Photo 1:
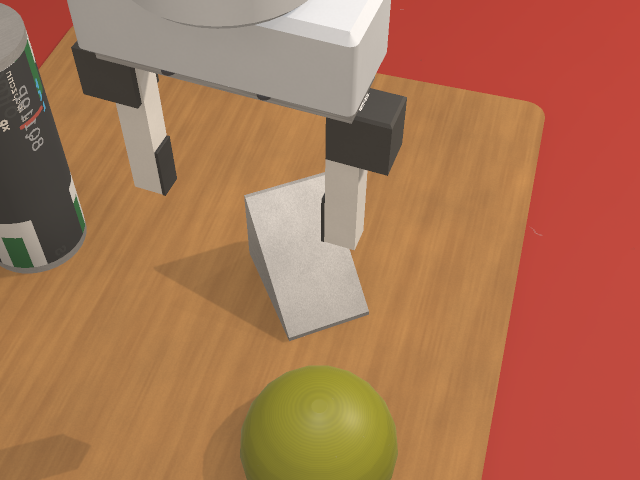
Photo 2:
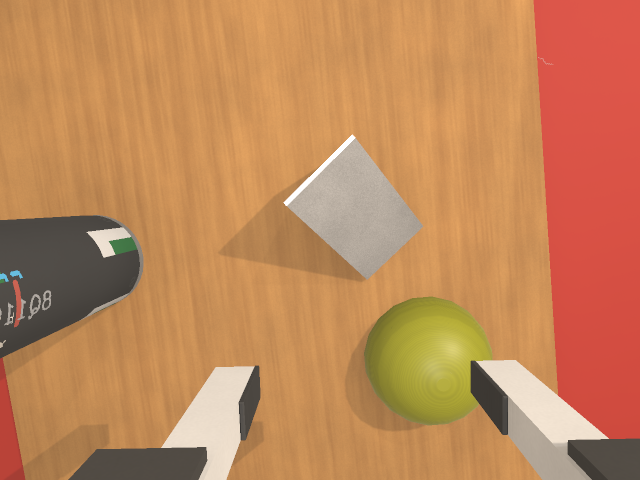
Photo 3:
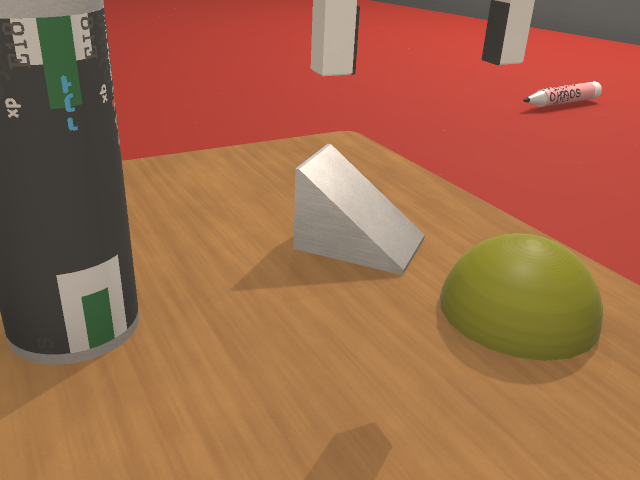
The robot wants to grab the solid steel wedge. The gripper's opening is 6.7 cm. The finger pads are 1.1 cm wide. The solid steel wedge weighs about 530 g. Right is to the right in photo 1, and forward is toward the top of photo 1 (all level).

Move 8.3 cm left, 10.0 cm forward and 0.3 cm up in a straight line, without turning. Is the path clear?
No.
